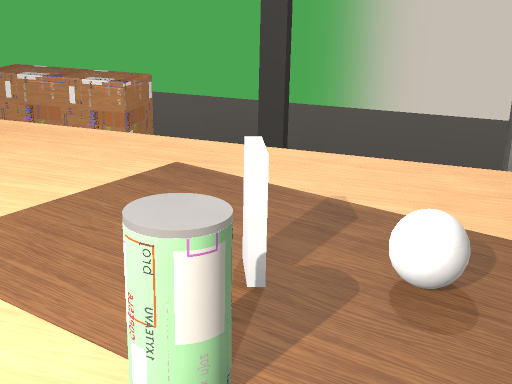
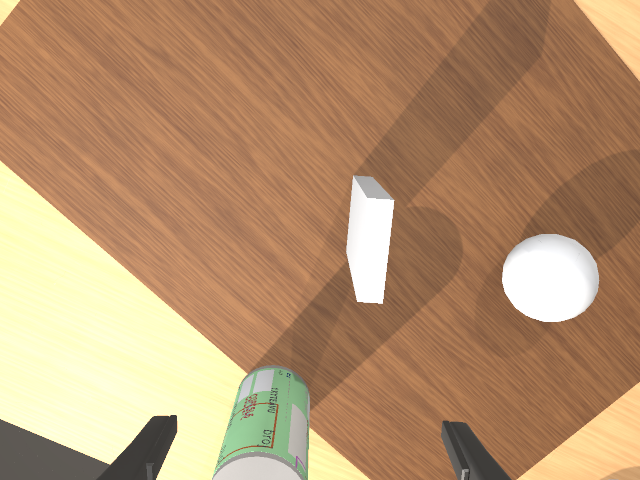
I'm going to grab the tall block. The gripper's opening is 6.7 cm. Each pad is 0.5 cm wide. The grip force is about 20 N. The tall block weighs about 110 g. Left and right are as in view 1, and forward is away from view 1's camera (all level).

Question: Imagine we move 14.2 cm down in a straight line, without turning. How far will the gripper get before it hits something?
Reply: All the way
